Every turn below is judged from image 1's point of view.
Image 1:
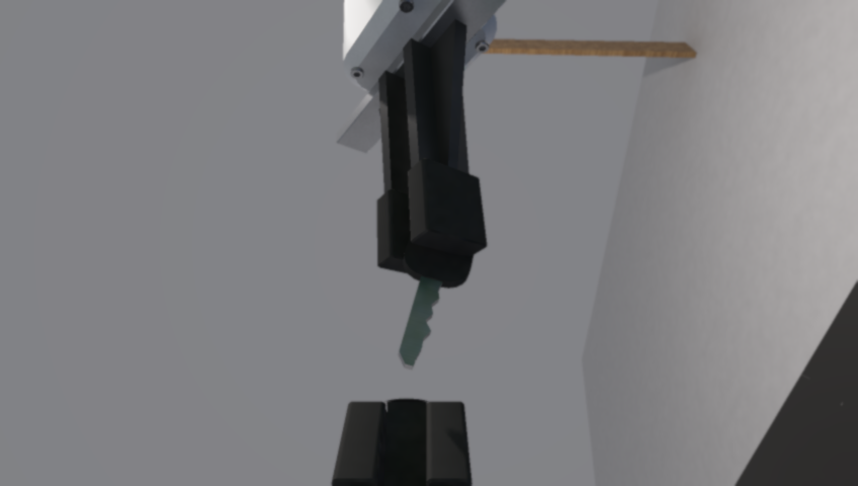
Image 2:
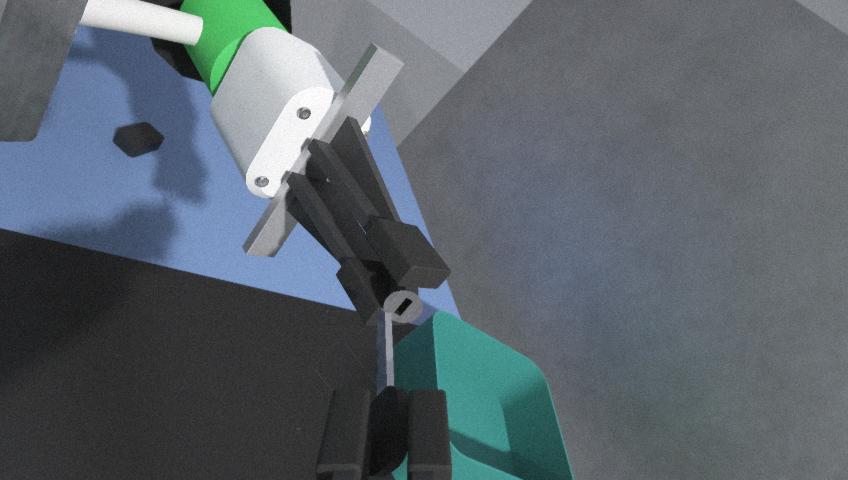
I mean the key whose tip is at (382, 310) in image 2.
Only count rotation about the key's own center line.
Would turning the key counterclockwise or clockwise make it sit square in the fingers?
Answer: clockwise
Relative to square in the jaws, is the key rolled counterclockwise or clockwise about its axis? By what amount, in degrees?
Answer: 28.3° counterclockwise
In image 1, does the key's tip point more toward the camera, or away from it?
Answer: toward
